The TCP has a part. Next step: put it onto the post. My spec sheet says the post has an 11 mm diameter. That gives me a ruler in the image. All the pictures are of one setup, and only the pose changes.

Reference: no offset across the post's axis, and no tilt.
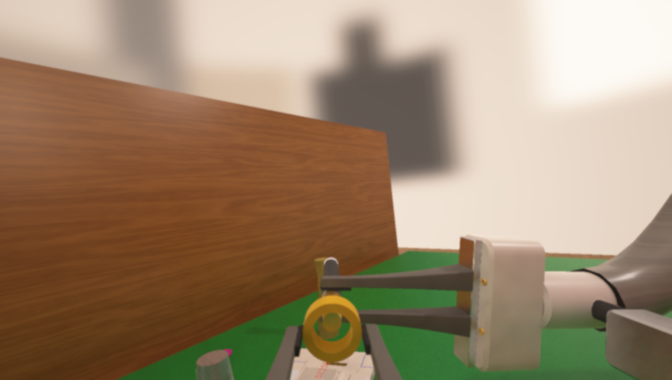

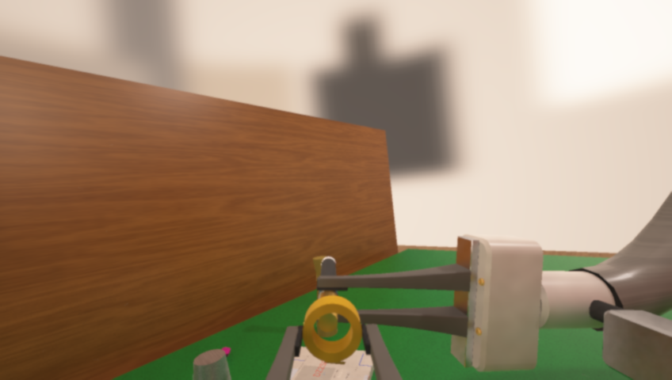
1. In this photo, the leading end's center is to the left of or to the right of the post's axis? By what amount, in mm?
right, 2 mm

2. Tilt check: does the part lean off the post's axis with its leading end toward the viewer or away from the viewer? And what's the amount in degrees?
0°

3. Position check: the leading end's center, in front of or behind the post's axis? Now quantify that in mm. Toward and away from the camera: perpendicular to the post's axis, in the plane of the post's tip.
0 mm

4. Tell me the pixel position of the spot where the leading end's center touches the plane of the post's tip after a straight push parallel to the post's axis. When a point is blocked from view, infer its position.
(332, 322)

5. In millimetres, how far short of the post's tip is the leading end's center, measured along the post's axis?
0 mm
